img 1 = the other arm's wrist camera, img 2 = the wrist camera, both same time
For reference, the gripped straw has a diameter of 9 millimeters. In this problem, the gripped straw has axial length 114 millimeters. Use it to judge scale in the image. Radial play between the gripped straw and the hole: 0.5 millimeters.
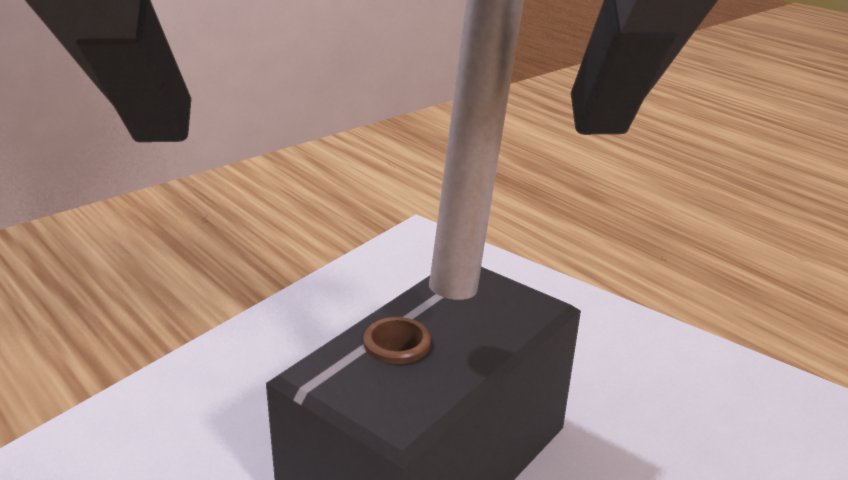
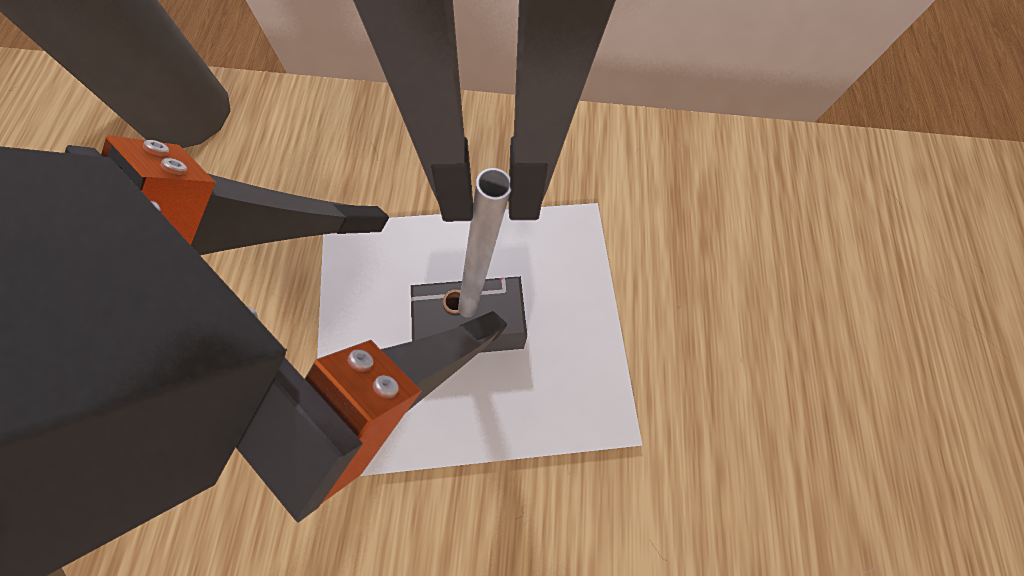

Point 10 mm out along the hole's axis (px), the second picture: [453, 294]
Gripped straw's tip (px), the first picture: [453, 287]
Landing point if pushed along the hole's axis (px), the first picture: [450, 336]
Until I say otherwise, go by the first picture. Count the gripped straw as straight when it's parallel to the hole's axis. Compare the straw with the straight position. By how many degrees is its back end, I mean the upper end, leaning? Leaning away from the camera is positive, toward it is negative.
+5°
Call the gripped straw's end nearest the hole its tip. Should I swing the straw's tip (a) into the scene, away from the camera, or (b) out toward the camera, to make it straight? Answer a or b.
a
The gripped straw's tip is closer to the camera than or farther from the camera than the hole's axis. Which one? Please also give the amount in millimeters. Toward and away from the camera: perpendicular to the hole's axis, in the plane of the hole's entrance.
0 mm
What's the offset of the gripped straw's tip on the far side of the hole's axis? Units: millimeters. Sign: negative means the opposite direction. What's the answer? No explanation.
0
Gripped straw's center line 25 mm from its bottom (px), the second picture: [470, 292]
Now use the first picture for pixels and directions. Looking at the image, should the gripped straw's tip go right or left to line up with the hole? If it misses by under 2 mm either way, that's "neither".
Left
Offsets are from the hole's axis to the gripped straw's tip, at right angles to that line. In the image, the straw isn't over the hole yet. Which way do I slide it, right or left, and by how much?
Left, 10 mm
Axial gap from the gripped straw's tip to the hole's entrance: 11 mm
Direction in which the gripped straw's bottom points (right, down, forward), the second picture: [-0.15, 0.34, 0.93]
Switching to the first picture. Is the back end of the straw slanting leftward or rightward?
It slants rightward.
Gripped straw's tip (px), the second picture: [467, 308]
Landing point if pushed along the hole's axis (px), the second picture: [468, 314]
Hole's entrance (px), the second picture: [455, 300]
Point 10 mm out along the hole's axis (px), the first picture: [397, 291]
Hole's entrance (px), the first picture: [397, 335]
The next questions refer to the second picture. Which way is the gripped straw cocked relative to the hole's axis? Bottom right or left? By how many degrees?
6° left
